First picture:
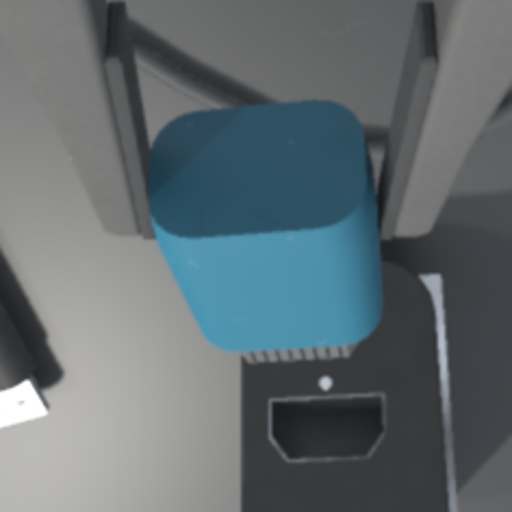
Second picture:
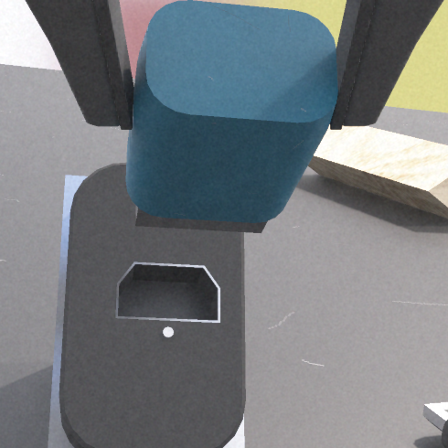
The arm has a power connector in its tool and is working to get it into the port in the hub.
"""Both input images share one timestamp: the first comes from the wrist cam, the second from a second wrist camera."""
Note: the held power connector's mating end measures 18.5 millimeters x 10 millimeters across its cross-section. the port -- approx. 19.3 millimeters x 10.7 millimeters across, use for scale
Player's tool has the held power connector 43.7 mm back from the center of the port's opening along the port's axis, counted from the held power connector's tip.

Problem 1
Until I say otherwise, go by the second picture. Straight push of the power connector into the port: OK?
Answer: Yes. It's lined up and straight, so slide it straight in.
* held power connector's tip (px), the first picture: (298, 325)
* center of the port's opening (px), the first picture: (326, 427)
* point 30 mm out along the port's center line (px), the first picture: (309, 362)
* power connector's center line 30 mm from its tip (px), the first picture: (265, 205)
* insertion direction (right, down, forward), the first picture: [0.15, 0.33, 0.93]
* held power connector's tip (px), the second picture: (198, 199)
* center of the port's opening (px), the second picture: (168, 291)
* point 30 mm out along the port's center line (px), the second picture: (187, 234)
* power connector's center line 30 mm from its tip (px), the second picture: (232, 93)
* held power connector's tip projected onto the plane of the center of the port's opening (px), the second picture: (169, 290)
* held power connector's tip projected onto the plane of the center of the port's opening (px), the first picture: (326, 429)
